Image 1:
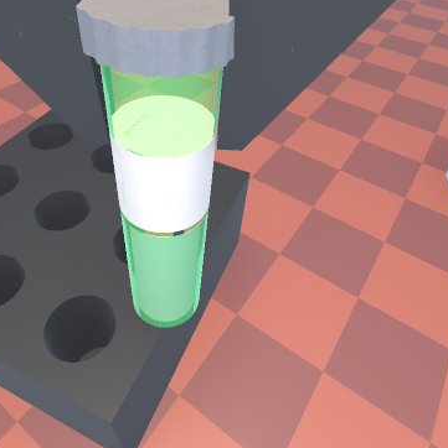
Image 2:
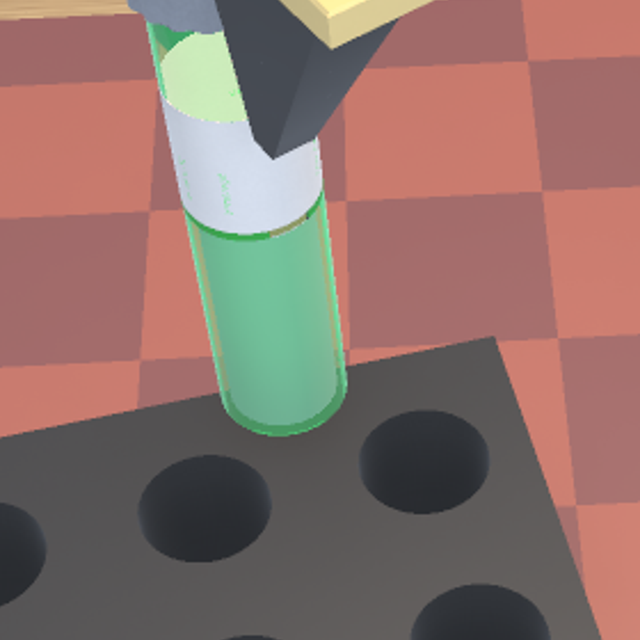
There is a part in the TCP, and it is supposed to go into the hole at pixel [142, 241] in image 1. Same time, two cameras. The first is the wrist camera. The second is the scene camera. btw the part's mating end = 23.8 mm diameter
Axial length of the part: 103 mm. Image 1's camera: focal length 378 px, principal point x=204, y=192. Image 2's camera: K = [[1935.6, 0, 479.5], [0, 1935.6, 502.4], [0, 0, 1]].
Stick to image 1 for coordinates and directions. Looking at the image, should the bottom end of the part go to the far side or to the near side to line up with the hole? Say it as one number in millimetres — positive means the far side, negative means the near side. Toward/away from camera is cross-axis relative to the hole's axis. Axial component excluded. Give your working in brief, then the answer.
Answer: Image 1: tip at x=166, y=297, hole at x=142, y=241
Image 2: tip at x=284, y=390, hole at x=204, y=507
Let g be the gap along the axis, d the offset away from image 1's camera, and s the offset to the right in image 1
s ≈ 7.3 mm
In image 1 it looks -21.4 mm out along the axis: 0.62 g + 0.79 d - 0.03 s = -21.4
In image 2 it looks 18.5 mm out along the axis: 0.61 g - 0.45 d + 0.65 s = 18.5
Solving: g = 1.8 mm, d = -28.2 mm
Answer: 28.2

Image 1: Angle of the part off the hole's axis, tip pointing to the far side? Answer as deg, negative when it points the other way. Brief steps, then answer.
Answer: If it were straight, the part would be seen about 30° from end-on
It's seen about 29° from end-on
Its upper end leans 30 - 29 = 1° to the near side, so its tip points to the far side
Answer: 1
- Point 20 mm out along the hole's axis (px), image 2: x=190, y=439
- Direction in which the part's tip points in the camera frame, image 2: [0.03, 0.61, 0.79]
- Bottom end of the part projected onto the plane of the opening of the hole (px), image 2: x=285, y=396
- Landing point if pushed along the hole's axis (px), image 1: x=166, y=300

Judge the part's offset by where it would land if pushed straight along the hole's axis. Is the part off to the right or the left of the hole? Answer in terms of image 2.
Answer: It's off to the right.
